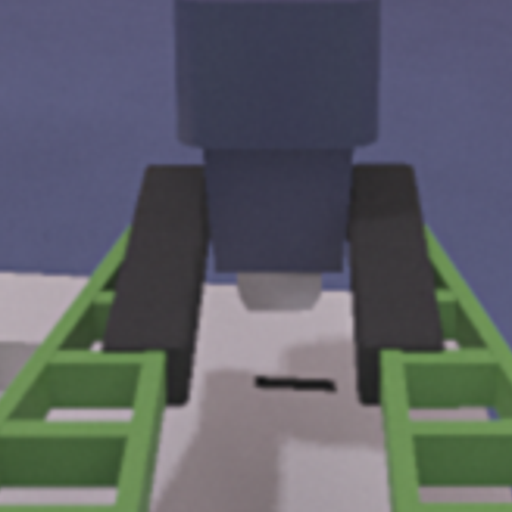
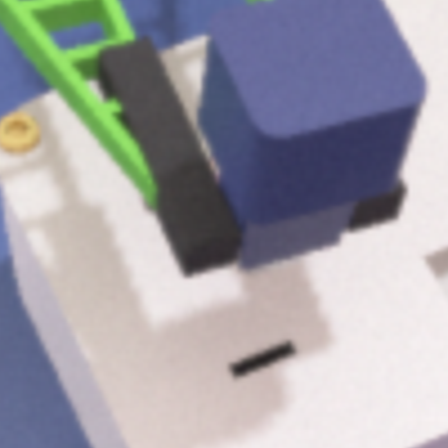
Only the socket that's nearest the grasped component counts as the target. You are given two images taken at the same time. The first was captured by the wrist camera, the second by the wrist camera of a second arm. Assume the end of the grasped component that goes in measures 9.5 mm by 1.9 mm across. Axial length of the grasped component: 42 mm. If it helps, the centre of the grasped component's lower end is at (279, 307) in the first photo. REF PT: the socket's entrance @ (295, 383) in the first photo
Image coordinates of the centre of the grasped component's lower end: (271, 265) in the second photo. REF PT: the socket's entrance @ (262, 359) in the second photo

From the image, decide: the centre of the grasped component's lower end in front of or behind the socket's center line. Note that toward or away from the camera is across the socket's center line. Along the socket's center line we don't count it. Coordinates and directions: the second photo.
behind
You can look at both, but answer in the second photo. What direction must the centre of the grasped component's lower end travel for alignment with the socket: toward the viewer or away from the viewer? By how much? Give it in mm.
7.2 mm toward
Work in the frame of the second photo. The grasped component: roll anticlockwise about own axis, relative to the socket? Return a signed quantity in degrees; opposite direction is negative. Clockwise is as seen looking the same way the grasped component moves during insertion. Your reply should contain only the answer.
-3.4
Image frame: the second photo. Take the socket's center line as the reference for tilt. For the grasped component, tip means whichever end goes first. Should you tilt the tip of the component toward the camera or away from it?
away
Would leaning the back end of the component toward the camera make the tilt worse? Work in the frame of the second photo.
No
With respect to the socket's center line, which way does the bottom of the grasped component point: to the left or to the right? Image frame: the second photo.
left
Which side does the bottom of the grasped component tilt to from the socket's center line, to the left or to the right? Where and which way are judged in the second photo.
left
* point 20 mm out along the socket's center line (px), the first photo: (312, 237)
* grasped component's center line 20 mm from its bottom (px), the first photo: (279, 151)
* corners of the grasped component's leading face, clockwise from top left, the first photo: (248, 303), (311, 303), (311, 311), (247, 311)
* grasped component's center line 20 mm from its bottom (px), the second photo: (292, 174)
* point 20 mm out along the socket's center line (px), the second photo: (269, 290)
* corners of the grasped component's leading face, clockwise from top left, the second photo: (245, 267), (294, 254), (298, 263), (249, 276)
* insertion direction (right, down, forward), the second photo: [-0.02, 0.34, 0.94]
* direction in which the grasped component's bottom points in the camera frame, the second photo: [-0.10, 0.41, 0.91]
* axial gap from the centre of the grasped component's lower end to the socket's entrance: 14.3 mm
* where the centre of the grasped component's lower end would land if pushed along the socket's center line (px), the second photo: (267, 316)
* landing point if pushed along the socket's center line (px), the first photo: (267, 415)
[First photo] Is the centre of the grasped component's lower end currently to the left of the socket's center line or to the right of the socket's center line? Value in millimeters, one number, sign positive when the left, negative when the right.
+2.9
